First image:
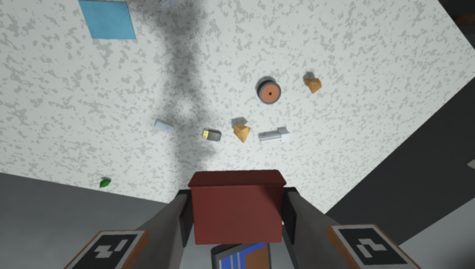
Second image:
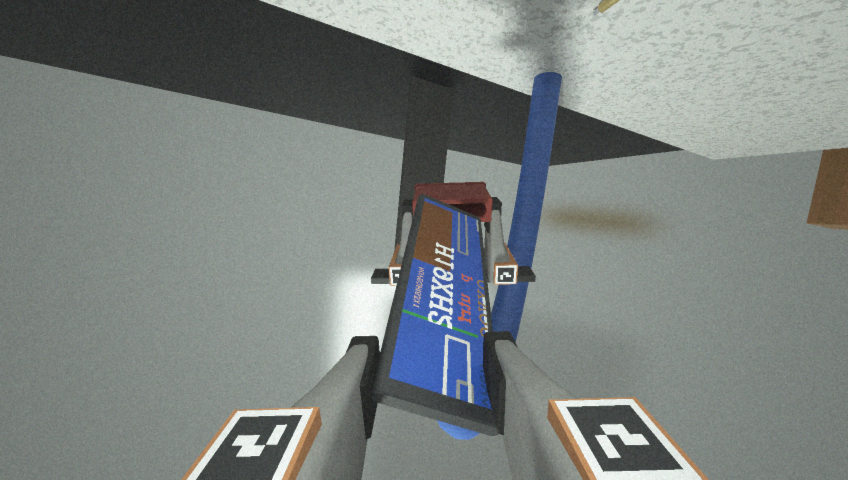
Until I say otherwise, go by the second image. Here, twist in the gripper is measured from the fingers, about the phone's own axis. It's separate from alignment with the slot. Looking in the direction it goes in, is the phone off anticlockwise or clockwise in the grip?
clockwise
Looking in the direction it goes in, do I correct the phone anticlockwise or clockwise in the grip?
anticlockwise
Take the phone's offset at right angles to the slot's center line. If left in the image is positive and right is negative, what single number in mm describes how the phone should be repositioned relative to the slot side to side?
-2 mm
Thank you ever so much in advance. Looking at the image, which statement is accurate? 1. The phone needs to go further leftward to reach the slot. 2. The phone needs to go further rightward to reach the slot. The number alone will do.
2
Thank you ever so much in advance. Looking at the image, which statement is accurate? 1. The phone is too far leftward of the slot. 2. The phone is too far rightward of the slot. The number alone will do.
1
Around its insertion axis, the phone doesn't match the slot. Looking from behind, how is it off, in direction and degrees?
Clockwise by 26°
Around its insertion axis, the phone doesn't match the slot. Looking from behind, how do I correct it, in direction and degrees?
Counter-clockwise by 26°
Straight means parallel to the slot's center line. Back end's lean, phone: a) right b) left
b
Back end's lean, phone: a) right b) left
b
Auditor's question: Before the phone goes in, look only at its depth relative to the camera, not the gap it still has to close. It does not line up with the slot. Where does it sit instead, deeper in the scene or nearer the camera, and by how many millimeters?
Nearer the camera, 4 mm
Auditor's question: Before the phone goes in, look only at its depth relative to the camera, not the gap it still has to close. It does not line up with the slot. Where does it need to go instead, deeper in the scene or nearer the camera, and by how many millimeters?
Deeper in the scene, 4 mm
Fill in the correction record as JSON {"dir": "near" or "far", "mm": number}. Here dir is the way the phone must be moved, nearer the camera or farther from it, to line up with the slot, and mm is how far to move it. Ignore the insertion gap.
{"dir": "far", "mm": 4}
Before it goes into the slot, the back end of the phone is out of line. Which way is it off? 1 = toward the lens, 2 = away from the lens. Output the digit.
2
